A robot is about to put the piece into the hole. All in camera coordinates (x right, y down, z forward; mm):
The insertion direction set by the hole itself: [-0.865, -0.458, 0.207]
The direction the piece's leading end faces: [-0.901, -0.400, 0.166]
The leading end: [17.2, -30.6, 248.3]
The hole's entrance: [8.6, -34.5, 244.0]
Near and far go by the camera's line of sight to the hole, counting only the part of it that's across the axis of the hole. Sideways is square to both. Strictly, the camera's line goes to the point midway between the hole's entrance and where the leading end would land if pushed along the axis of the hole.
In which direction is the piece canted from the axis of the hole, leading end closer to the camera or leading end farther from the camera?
Closer
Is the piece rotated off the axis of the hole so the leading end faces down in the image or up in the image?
Down
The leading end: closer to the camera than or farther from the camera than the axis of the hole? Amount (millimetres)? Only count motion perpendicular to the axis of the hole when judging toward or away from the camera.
Farther, 6.2 mm
